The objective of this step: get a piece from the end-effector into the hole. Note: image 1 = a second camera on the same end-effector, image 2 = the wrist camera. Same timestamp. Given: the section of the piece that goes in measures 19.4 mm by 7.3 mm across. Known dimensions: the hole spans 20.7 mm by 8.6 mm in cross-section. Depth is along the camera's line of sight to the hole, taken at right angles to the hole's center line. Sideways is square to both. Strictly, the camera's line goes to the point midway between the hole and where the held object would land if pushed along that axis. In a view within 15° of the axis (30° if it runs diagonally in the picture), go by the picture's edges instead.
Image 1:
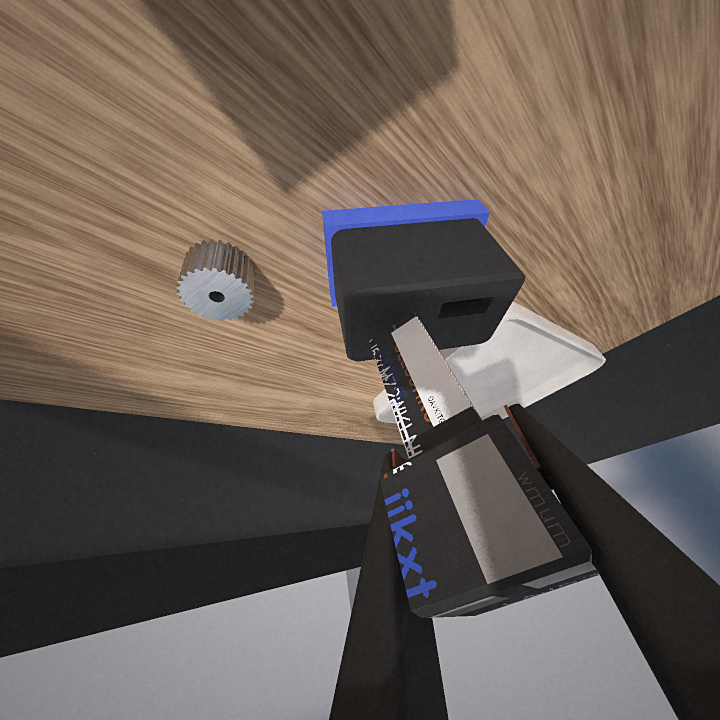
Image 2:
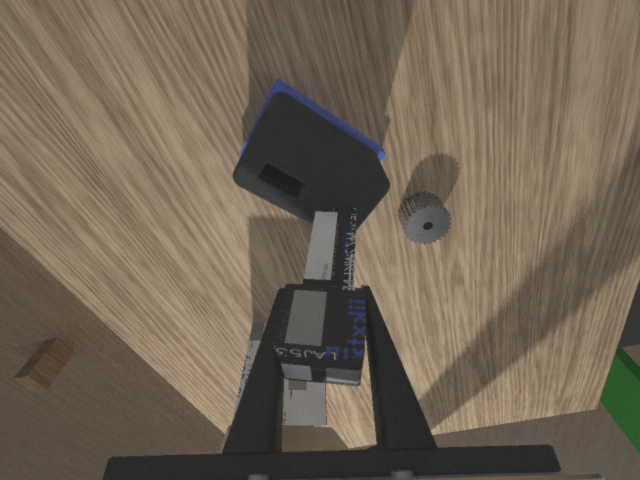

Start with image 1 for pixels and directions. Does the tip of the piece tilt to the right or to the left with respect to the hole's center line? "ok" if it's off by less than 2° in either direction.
Left

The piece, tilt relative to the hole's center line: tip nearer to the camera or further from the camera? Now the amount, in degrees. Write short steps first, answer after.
If it were straight, the piece would be seen about 52° from end-on
It's seen about 40° from end-on
Its rear end leans 52 - 40 = 12° nearer to the camera, so its tip points further from the camera
Answer: Further, 12°

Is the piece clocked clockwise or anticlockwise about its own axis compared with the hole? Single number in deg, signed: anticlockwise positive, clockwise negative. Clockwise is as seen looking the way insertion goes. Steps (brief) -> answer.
Across its tip, its midline runs from (374, 347) to (418, 317)
Matched to the hole, that would run from (369, 336) to (420, 329)
So it's rolled about 34° anticlockwise
Answer: 34
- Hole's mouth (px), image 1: (465, 308)
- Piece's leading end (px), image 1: (395, 332)
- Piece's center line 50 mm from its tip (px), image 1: (454, 456)
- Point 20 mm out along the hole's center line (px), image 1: (488, 348)
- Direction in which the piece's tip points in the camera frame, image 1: [-0.19, -0.63, 0.75]
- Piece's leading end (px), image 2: (336, 213)
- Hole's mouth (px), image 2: (282, 181)
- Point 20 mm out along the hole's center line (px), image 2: (278, 201)
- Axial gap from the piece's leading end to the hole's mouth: 6.0 mm
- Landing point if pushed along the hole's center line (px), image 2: (335, 207)
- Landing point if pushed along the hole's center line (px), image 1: (391, 320)
